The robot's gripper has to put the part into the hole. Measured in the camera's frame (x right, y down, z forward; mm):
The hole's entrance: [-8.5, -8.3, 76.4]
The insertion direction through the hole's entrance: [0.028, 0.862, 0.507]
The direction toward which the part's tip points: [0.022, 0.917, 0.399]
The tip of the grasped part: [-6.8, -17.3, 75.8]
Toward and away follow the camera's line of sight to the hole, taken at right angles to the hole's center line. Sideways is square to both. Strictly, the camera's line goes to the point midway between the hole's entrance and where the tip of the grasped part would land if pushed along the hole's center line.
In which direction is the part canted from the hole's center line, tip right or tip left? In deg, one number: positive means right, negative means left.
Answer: -1
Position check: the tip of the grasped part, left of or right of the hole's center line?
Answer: right
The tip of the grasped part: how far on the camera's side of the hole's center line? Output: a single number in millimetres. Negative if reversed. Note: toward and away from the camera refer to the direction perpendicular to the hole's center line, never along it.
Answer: -3.8
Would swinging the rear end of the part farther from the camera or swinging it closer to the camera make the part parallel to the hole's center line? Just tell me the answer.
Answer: closer
